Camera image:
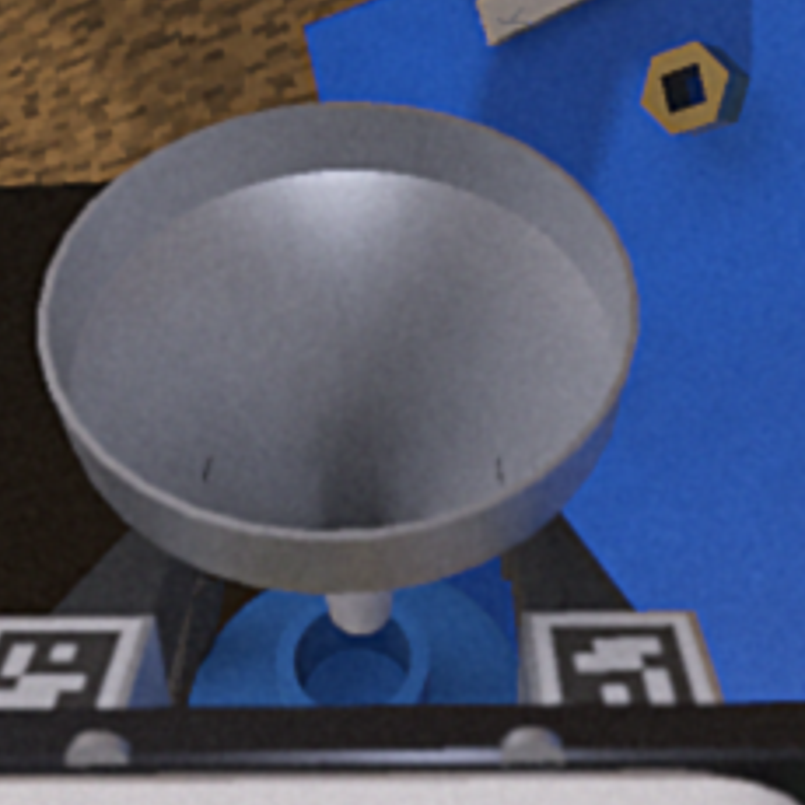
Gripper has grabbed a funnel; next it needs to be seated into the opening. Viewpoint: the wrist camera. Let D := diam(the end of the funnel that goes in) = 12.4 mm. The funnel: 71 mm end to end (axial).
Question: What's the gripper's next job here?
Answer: It's lined up and straight, so push it straight in.
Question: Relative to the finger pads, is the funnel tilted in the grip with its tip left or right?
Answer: left
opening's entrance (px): x=352, y=657
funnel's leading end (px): x=360, y=604
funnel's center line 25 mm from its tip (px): x=355, y=519
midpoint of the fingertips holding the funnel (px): x=359, y=446
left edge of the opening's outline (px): x=293, y=665
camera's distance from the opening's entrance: 18.8 cm
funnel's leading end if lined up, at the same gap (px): x=345, y=600
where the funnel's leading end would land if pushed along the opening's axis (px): x=366, y=662
